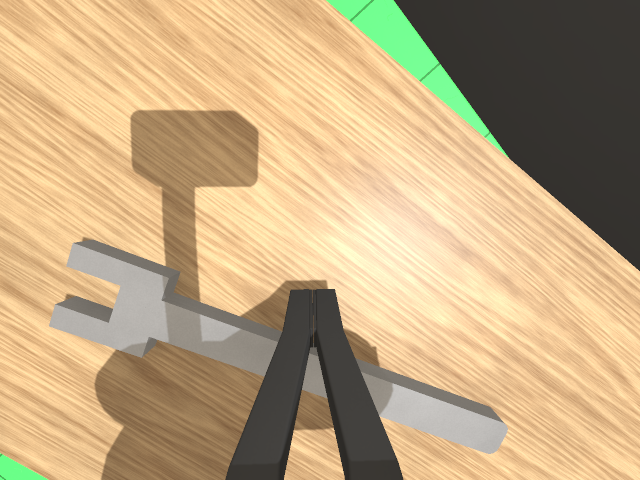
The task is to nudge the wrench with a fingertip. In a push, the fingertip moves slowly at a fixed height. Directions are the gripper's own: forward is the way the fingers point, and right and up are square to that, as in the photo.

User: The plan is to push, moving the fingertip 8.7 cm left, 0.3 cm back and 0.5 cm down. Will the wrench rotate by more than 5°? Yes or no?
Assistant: Yes
